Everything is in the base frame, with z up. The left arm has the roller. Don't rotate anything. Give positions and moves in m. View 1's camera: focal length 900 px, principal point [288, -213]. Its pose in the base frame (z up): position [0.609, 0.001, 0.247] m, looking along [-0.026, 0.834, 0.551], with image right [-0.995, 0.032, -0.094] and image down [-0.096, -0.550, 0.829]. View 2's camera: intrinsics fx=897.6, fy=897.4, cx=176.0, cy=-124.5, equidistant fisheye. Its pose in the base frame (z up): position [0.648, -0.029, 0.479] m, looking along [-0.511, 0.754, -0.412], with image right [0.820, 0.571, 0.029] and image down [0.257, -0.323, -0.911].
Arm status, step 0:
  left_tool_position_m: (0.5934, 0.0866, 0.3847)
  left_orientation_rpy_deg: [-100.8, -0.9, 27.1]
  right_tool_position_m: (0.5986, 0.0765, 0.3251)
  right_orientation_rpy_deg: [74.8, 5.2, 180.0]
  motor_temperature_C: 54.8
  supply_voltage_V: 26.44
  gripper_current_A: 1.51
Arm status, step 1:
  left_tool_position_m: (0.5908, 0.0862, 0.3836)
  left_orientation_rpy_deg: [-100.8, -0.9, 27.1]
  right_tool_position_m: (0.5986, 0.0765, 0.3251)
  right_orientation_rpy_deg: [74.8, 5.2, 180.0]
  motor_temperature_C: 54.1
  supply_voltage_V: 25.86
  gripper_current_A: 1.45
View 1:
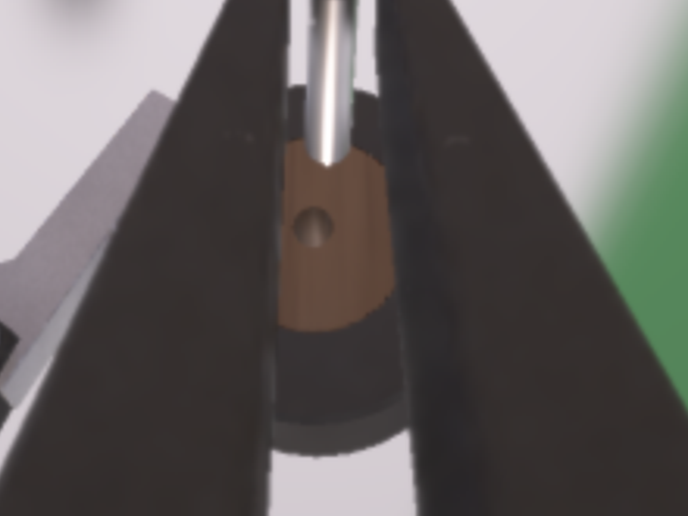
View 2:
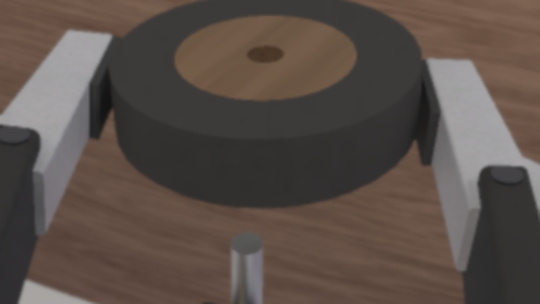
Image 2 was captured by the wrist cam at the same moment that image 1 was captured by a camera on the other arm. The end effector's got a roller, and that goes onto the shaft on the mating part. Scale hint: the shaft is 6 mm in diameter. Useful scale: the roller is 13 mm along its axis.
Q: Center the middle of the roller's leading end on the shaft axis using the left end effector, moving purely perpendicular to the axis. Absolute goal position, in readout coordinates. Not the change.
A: (0.5894, 0.0816, 0.3834)

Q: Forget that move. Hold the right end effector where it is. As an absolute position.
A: (0.5986, 0.0765, 0.3251)

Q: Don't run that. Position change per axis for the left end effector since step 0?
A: (-0.0026, -0.0004, -0.0011)
